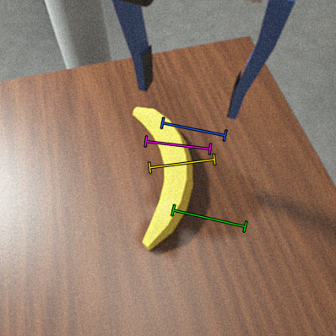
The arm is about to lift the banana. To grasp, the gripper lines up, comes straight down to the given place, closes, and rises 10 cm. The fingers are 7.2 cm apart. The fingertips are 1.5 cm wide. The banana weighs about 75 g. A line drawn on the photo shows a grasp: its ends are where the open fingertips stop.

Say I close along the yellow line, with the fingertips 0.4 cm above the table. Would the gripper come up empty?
No
